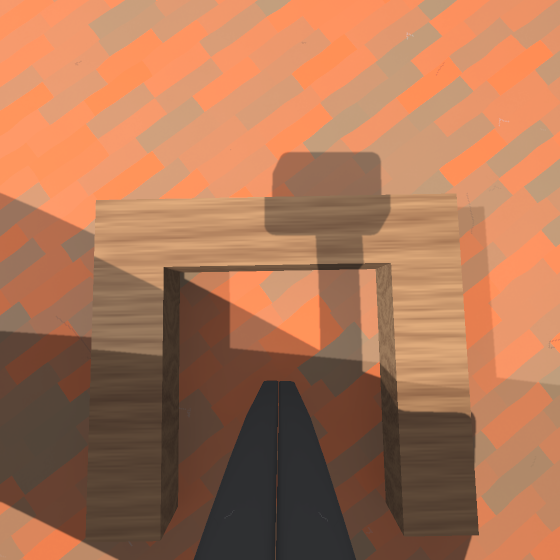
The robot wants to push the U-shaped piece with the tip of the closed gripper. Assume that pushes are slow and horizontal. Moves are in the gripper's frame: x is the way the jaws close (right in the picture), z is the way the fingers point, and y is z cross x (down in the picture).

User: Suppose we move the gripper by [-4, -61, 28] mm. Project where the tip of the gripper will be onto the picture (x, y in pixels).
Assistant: [272, 208]

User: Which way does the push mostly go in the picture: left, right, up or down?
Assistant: up

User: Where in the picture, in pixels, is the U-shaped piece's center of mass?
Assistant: [278, 324]

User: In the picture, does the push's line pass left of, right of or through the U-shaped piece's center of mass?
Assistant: Through it

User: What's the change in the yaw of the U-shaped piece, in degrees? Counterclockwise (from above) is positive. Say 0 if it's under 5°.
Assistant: 0
